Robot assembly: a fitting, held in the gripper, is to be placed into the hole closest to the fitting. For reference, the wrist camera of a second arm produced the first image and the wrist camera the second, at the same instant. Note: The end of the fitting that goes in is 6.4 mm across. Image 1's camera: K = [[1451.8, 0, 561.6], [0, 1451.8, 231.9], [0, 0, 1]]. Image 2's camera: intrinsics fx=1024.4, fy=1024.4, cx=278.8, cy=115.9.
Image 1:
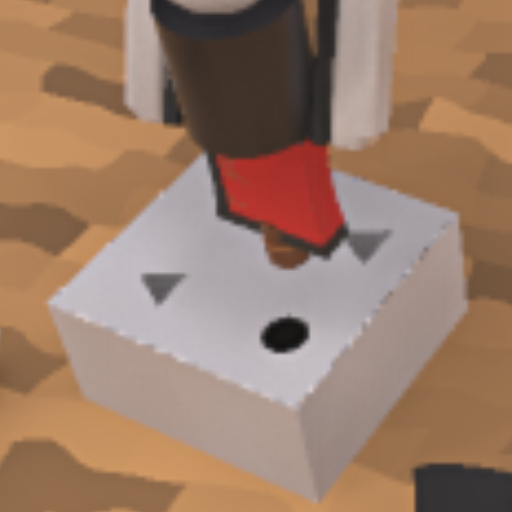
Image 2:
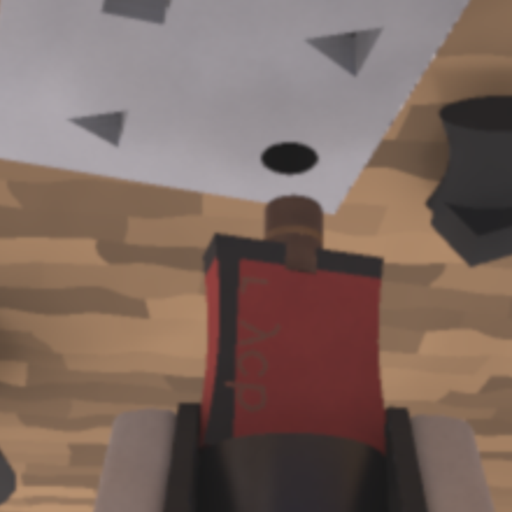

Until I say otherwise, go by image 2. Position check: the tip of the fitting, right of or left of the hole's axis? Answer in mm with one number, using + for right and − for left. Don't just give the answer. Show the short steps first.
Tip at (293, 208), hole at (289, 158)
Gap along the axis ≈ 10.8 mm
Pushed straight in, it lands at (293, 129)
Its miss has a component of 4.1 px right
Scale that way ≈ 8.49 px/mm
Offset = 4.1 / 8.49 = 0.5 mm
Answer: 0.5
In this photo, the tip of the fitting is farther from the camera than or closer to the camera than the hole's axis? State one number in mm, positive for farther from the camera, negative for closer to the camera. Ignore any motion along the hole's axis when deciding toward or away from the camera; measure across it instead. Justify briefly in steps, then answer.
Image 2: tip at (293, 208), hole at (289, 158)
Image 1: tip at (290, 253), hole at (285, 334)
Let g be the gap along the axis, d the offset away from image 2's camera, and s the offset to the right in image 2
s ≈ 0.5 mm
In image 2 it looks 5.4 mm out along the axis: 0.82 g + 0.57 d = 5.4
In image 1 it looks 11.0 mm out along the axis: 0.68 g - 0.64 d - 0.34 s = 11.0
Solving: g = 10.8 mm, d = -6.0 mm
Answer: -6.0
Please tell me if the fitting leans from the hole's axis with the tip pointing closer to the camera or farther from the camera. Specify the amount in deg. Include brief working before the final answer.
If it were straight, the fitting would be seen about 58° from end-on
It's seen about 61° from end-on
Its back end leans 61 - 58 = 3° farther from the camera, so its tip points closer to the camera
Answer: 3° closer
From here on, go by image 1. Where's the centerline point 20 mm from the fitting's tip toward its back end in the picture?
(264, 151)
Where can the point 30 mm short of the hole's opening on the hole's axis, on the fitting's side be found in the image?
(249, 179)
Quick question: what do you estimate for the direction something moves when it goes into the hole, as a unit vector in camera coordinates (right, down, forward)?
[0.02, 0.72, 0.70]
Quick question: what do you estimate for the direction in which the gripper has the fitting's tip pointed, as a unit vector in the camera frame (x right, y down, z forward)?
[0.03, 0.68, 0.73]
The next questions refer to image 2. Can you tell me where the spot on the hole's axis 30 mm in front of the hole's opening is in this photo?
(287, 399)
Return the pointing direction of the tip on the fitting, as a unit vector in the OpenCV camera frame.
[0.01, -0.83, 0.56]
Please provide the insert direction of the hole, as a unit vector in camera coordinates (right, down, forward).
[0.01, -0.79, 0.61]
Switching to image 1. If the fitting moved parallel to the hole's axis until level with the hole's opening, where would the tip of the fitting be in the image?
(301, 305)
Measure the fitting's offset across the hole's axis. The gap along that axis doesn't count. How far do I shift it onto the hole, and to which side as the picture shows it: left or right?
3.2 mm to the left
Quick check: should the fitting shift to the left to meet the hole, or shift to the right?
It should shift to the left.
